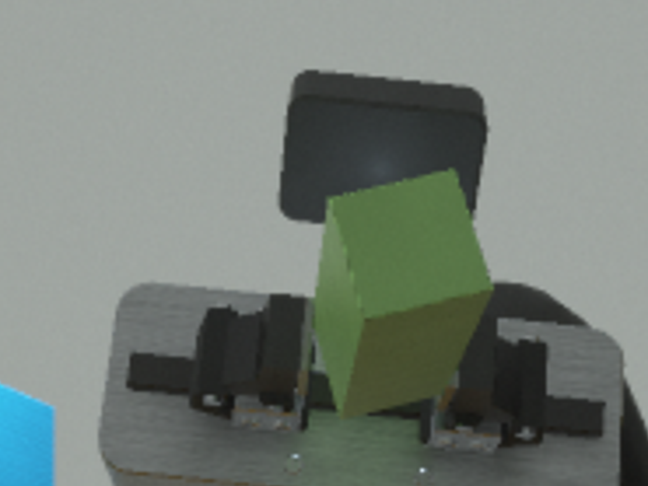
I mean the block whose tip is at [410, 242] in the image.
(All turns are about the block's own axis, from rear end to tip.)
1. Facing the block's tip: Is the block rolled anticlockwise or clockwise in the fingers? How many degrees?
Anticlockwise, 21°
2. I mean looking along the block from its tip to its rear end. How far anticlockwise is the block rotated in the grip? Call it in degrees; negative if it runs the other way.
21
